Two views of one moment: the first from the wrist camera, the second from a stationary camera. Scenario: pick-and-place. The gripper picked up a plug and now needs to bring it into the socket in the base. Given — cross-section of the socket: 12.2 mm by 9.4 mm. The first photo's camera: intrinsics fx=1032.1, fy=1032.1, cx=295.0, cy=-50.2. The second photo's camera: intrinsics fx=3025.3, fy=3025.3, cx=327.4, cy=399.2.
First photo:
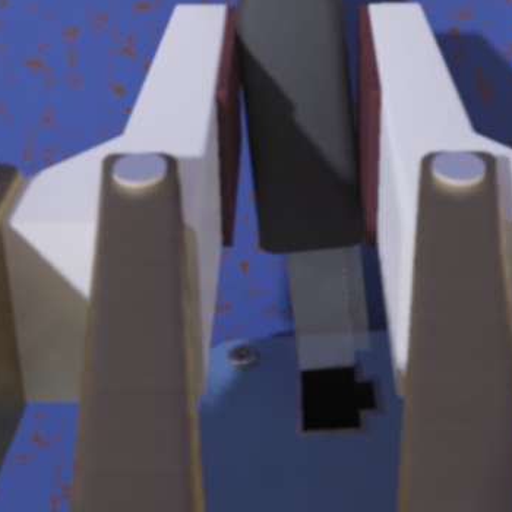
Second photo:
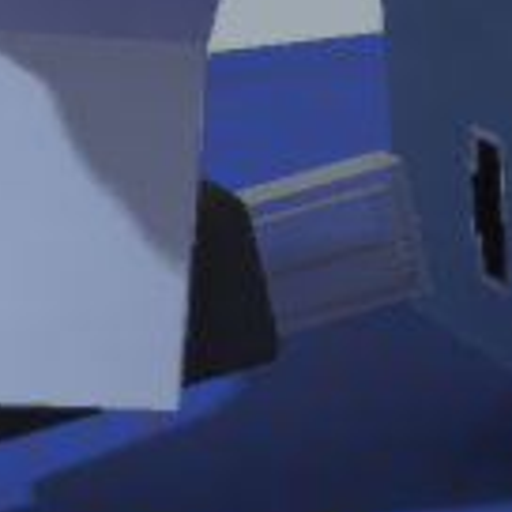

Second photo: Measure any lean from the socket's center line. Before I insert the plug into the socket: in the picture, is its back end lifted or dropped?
Dropped

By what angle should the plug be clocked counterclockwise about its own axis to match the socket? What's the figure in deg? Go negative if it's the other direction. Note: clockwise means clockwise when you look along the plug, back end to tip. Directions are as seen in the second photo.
1

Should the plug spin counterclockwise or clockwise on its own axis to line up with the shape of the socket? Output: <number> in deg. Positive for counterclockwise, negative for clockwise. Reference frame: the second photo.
1

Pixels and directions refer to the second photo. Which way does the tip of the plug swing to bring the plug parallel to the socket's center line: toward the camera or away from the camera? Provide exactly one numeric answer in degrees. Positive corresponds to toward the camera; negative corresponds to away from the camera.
1

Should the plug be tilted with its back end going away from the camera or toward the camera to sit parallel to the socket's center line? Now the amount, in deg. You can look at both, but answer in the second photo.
away, 1°
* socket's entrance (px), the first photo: (329, 397)
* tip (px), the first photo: (326, 347)
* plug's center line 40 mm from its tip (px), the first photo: (292, 33)
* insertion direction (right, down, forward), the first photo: [0.06, 0.97, 0.22]
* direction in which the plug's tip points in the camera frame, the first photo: [0.11, 0.99, 0.07]
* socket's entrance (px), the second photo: (491, 210)
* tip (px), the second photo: (409, 218)
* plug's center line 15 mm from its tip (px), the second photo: (246, 266)
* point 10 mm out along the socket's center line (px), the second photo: (380, 223)
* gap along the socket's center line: 7.4 mm
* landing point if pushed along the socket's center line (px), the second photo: (491, 209)
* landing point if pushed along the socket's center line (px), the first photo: (329, 398)

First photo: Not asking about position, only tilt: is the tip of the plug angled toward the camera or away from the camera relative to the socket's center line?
toward

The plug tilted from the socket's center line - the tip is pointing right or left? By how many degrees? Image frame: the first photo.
right, 3°

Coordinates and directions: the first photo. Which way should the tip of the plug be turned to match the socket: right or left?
Left
